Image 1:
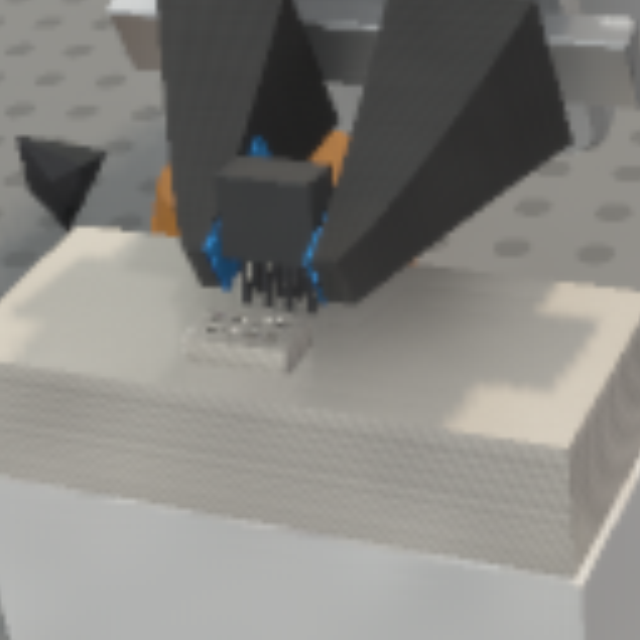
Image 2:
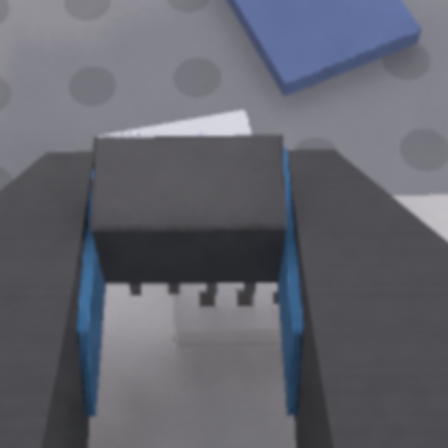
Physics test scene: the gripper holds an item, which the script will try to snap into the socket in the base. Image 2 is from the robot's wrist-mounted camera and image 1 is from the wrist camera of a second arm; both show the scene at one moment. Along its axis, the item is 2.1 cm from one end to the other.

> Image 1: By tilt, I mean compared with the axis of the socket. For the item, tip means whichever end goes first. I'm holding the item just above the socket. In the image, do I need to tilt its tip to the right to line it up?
Yes

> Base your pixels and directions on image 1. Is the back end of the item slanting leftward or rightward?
It slants rightward.

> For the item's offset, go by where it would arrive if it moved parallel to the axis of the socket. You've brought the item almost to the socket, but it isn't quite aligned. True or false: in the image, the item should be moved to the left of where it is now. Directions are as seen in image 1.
True

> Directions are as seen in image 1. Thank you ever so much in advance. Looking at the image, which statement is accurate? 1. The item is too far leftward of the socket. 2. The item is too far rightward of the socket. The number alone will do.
2

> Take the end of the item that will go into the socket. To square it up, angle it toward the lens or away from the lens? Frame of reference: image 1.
Away from the lens

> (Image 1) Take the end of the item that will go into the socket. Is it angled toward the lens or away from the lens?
Toward the lens

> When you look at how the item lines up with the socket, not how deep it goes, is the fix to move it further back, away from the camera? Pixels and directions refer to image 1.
Yes

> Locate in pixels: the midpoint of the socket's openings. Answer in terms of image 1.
(246, 326)

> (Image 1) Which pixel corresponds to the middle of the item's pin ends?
(285, 303)

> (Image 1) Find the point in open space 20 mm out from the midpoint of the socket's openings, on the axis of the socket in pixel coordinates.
(226, 209)

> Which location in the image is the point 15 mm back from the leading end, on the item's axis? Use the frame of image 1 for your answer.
(276, 209)

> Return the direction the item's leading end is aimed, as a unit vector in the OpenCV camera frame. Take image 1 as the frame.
[0.11, 0.87, 0.49]

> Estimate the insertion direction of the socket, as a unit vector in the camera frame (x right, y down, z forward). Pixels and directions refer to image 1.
[0.16, 0.81, 0.56]

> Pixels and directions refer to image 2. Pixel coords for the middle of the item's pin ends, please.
(192, 271)

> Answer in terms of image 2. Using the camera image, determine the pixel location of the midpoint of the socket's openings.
(262, 281)

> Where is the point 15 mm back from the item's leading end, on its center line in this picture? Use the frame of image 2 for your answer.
(189, 211)

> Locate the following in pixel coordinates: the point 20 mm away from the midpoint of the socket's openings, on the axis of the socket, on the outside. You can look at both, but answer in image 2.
(271, 179)

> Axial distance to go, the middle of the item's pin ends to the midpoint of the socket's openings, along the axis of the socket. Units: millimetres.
4.4 mm

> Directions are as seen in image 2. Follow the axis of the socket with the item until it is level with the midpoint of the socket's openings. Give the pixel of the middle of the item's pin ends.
(193, 291)

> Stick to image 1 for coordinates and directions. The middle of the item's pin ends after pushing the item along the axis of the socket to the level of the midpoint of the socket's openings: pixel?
(289, 328)
